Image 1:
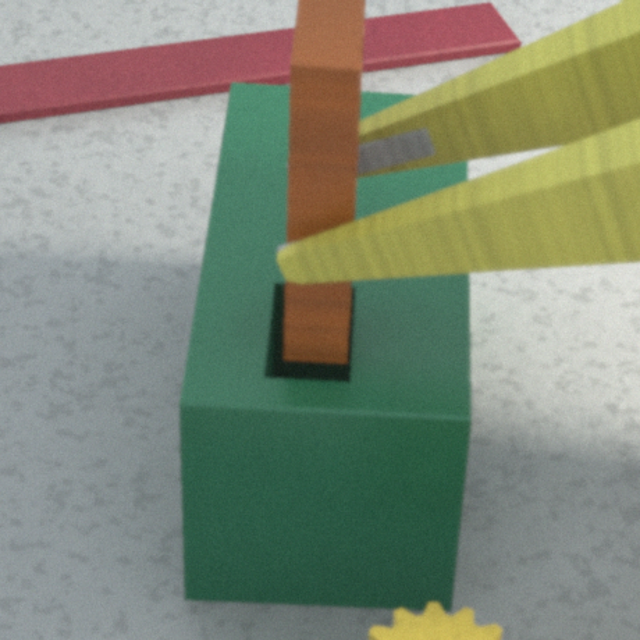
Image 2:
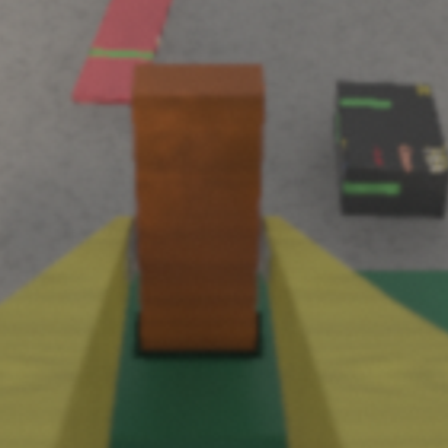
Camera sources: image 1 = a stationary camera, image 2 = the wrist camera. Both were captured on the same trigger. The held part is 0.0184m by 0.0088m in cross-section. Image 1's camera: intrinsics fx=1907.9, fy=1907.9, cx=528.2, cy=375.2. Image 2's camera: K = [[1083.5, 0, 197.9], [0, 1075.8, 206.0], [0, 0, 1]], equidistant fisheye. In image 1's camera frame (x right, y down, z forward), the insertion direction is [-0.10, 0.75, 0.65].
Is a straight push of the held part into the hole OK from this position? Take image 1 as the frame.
Yes. It's lined up and straight, so slide it straight in.
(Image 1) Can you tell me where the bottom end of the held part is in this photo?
(318, 320)
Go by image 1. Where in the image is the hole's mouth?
(311, 331)
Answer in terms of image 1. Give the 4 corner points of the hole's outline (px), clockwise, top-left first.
(274, 282), (355, 287), (350, 382), (263, 377)
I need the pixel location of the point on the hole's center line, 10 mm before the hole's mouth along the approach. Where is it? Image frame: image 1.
(313, 276)
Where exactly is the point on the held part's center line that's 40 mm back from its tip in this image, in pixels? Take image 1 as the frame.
(327, 84)
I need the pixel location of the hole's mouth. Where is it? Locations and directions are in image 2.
(198, 334)
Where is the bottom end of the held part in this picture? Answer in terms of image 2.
(198, 330)
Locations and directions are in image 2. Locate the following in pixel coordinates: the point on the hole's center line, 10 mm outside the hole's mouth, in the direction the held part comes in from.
(198, 290)
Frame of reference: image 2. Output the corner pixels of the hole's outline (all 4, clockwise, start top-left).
(135, 310), (261, 310), (264, 359), (132, 359)
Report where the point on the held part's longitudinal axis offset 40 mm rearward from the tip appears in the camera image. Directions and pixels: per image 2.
(198, 128)
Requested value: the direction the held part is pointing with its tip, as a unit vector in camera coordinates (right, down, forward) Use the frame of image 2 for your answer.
[0.00, 0.80, 0.60]
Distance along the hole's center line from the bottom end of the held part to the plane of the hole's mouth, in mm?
2.1 mm
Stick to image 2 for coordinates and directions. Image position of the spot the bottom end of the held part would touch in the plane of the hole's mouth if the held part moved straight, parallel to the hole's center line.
(198, 338)
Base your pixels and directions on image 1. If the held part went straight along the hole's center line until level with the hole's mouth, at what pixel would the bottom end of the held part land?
(318, 331)
